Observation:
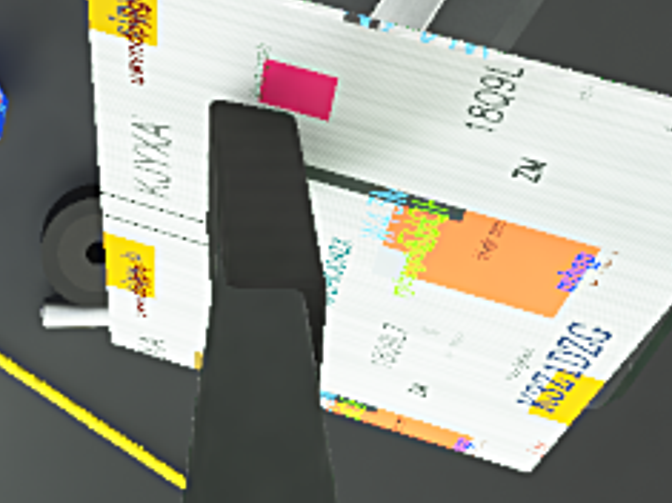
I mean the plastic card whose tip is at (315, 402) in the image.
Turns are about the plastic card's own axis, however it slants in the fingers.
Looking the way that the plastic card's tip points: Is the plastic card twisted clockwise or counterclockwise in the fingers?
Clockwise
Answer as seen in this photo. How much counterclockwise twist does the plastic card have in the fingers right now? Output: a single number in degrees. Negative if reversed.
-18
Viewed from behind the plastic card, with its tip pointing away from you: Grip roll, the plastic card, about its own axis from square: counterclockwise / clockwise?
Clockwise
